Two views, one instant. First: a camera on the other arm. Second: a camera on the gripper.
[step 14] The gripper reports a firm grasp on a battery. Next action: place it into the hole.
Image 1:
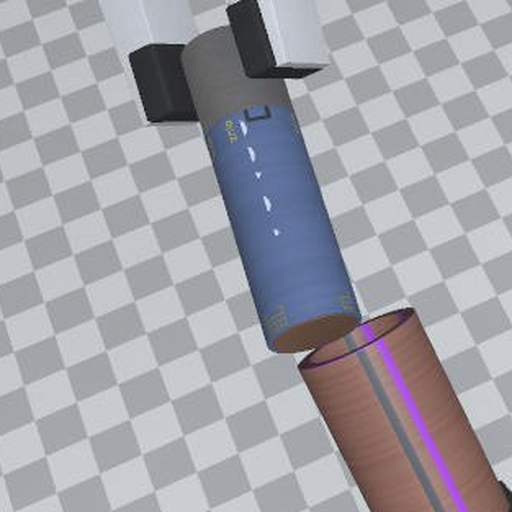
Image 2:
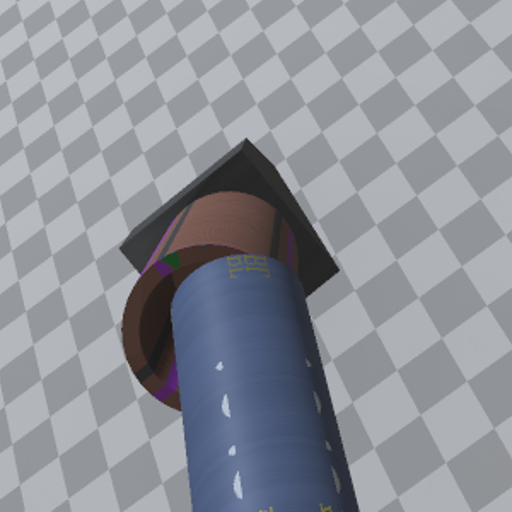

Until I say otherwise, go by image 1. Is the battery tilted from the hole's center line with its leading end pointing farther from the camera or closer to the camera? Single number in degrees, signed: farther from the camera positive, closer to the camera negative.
-29
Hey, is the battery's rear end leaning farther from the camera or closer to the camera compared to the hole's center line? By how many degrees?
farther, 29°
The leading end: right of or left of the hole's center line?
left
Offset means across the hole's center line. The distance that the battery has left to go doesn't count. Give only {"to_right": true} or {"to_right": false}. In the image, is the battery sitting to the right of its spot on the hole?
{"to_right": false}
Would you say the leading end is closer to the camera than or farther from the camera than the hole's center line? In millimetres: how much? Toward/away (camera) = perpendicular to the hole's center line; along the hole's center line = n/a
closer, 1.3 mm
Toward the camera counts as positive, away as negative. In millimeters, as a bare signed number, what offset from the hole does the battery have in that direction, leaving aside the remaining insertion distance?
1.3
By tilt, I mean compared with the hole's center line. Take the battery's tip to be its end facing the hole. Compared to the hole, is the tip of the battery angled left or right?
Left.
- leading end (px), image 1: [315, 334]
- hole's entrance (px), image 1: [356, 337]
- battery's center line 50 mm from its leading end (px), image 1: [245, 109]
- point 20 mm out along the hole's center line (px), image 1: [310, 245]
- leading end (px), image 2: [237, 303]
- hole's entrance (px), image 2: [209, 330]
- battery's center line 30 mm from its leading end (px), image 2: [270, 485]
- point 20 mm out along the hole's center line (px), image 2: [195, 377]
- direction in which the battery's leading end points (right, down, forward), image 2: [-0.20, -0.51, 0.84]
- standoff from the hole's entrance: 4.4 mm
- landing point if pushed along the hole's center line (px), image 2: [239, 295]
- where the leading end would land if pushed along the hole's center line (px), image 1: [326, 354]
